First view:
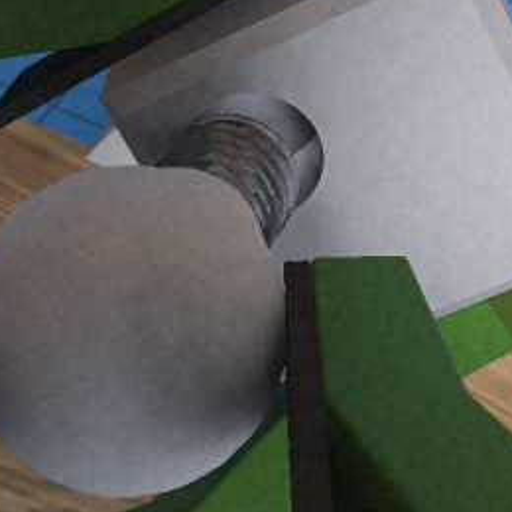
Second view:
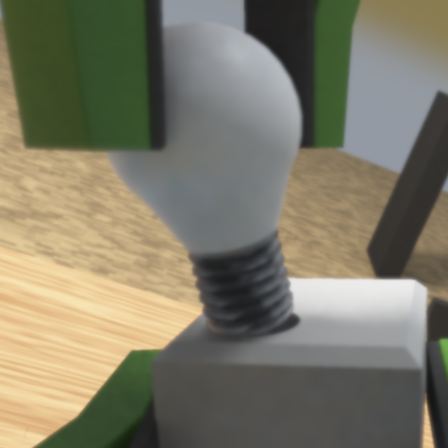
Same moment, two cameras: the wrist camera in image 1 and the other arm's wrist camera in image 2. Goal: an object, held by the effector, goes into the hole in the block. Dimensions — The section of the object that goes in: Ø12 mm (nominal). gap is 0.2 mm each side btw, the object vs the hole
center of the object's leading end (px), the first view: (236, 173)
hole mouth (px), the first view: (252, 158)
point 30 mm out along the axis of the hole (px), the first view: (230, 349)
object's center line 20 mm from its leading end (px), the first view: (156, 286)
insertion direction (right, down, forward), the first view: [0.06, -0.36, 0.93]
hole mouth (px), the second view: (254, 321)
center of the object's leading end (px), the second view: (251, 315)
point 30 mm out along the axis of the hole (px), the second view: (242, 94)
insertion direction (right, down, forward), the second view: [0.02, 0.98, 0.21]
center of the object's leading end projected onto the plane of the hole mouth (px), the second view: (252, 325)
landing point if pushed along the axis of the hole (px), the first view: (237, 166)
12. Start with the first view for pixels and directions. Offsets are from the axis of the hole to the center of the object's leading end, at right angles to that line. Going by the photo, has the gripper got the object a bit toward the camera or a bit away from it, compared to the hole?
A bit away from the camera, 1.0 mm.
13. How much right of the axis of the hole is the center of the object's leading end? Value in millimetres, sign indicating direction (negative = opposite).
-1.2
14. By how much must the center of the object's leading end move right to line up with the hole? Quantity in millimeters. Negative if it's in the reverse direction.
1.2
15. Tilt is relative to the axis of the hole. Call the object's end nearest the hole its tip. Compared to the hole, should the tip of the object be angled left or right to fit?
Left.
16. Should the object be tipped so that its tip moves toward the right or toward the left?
Its tip should move toward the left.
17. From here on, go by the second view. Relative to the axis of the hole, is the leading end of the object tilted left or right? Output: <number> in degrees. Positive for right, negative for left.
10
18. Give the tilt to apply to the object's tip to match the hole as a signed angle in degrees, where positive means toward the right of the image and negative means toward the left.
-10°
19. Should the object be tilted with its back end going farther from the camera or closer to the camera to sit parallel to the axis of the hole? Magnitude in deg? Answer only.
10° farther
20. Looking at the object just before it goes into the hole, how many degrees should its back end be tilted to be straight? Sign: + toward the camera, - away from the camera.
-10°
